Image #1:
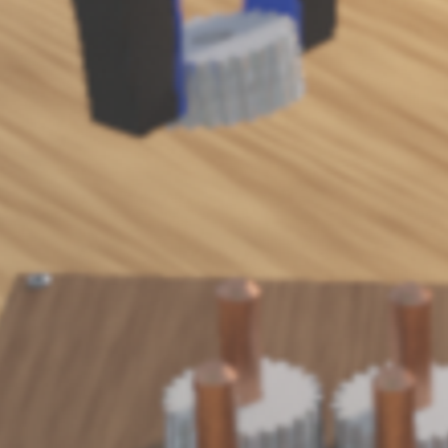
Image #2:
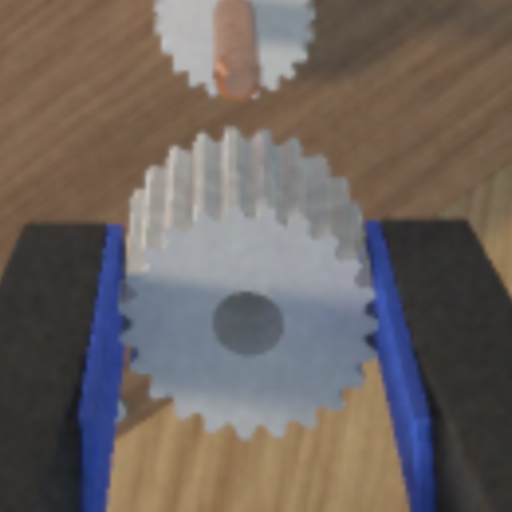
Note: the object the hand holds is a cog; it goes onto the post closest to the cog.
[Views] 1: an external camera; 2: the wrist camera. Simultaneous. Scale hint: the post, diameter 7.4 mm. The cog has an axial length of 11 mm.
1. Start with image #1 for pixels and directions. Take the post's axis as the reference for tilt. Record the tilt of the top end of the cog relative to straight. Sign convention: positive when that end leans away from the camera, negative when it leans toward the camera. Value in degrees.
7.3°

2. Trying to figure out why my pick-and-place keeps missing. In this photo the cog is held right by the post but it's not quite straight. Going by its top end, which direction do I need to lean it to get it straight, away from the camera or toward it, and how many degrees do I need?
Toward the camera, 7.3°

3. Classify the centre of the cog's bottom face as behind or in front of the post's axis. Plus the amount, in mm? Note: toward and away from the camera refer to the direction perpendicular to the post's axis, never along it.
Behind, 0.9 mm

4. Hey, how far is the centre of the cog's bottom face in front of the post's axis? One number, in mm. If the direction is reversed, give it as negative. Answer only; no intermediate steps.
-0.9

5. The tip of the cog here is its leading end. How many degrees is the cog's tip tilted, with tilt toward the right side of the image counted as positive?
7.1°
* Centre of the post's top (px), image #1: (237, 282)
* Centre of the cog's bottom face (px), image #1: (224, 101)
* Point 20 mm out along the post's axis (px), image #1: (233, 178)
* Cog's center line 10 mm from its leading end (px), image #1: (214, 45)
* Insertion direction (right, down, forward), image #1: [0.01, 0.89, 0.46]
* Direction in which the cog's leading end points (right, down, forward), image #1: [0.14, 0.93, 0.35]
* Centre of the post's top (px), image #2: (237, 81)
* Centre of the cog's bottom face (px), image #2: (244, 235)
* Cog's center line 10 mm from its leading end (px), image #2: (247, 312)
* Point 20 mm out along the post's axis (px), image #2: (241, 157)
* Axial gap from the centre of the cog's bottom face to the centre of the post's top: 33.9 mm
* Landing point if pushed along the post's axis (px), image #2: (237, 90)
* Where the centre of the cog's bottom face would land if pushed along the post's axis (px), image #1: (232, 280)
